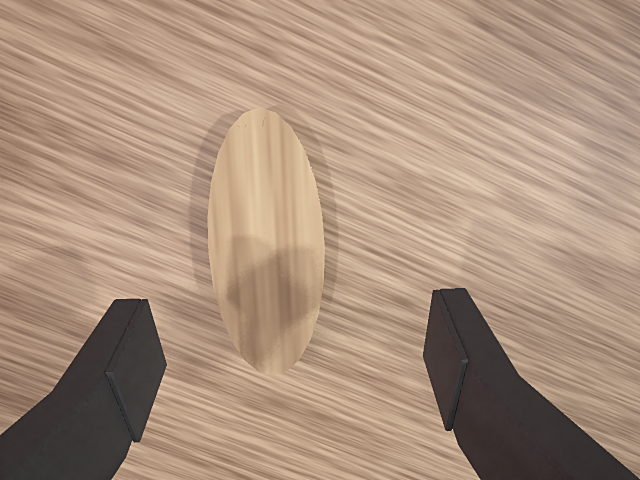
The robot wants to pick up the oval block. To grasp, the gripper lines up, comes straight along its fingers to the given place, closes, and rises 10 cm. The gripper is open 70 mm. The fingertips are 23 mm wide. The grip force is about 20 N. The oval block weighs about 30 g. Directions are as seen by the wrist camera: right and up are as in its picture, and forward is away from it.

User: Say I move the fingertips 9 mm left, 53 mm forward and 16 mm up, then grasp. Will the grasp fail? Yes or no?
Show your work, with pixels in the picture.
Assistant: Open fingertips: (187, 261) and (370, 255)
Their height above the table: 9 mm
Way in: clear.
The fingers overlap it by 10 mm from their tips.
Width at the pads: 42 mm
Once gripped, the pads press on it head-on.
Weight: about 30 g
Center of mass: (268, 245)
The pads can hold that.
Answer: No

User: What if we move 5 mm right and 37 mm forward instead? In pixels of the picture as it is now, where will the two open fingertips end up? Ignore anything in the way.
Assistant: (213, 309) and (414, 303)

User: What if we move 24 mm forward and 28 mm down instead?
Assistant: (186, 405) and (408, 397)

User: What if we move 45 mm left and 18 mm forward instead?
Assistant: (30, 320) and (263, 312)

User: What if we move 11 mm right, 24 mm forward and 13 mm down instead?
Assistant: (221, 358) and (443, 350)

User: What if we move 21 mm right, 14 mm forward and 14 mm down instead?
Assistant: (249, 371) and (487, 363)

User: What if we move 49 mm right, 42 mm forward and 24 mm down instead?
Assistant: (339, 375) and (534, 368)

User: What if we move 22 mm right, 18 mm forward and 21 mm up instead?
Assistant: (255, 249) and (486, 242)
